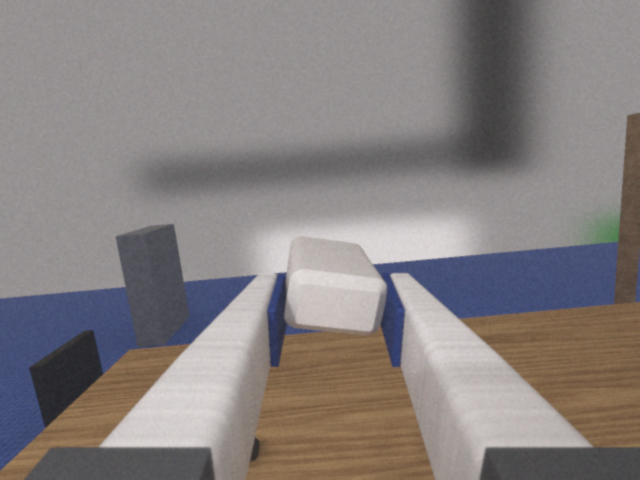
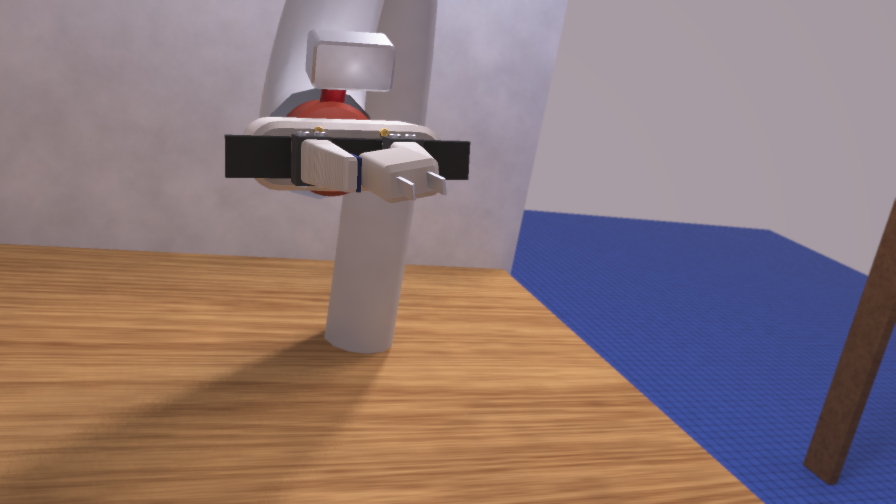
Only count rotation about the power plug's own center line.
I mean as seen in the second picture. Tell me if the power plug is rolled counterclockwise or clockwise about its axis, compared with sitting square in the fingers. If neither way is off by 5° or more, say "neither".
counterclockwise

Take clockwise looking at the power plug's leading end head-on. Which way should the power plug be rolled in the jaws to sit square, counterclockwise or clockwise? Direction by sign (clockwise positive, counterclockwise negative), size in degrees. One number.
9.4
